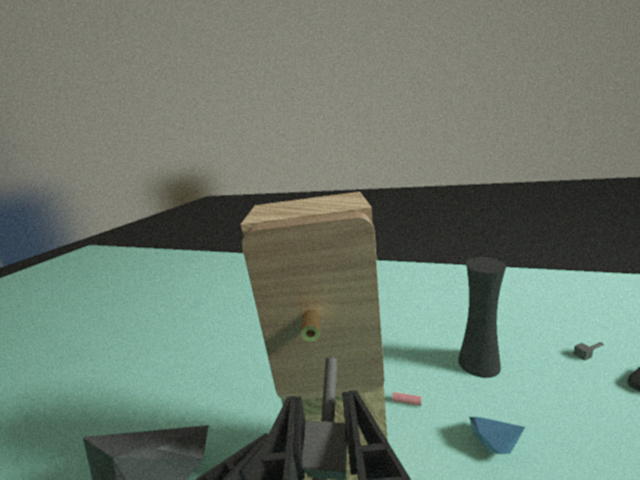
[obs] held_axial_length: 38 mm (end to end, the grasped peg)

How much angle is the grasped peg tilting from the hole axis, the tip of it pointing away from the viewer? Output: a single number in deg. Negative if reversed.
-23

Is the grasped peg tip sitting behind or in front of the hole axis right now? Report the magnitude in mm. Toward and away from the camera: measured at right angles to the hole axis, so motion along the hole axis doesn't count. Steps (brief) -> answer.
Tip at (331, 359), hole at (310, 333)
Gap along the axis ≈ 39.4 mm
Pushed straight in, it lands at (327, 305)
Its miss has a component of 27.2 px toward the viewer
Scale that way ≈ 1.58 px/mm
Offset = 27.2 / 1.58 = 17.2 mm
Answer: 17.2 mm in front

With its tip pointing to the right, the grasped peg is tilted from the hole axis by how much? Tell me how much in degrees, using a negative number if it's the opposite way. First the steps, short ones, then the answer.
Tip at (331, 359)
30 mm back along its center line: (326, 446)
If it were straight, that would be at (336, 428)
The difference has a component of 10.3 px to the left
At about 3.11 px/mm, that's 10.3 / 3.11 = 3.3 mm
Its tail end leans asin(3.3 / 30) = 6° that way, so its tip points to the right
Answer: 6

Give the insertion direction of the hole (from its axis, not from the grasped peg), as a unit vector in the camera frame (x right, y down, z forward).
[-0.02, -0.34, 0.94]

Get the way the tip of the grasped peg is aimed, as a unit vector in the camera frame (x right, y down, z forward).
[0.08, -0.68, 0.73]

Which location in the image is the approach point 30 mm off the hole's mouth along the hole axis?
(310, 375)
